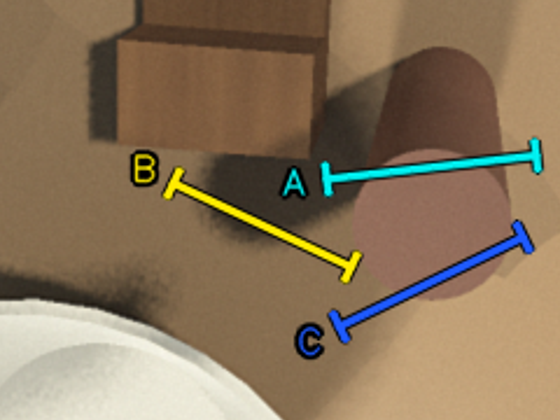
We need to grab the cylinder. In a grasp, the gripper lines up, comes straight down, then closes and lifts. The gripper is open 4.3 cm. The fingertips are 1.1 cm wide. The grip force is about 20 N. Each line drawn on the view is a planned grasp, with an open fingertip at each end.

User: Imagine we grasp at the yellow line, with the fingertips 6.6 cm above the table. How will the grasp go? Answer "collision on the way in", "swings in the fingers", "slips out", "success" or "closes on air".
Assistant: closes on air
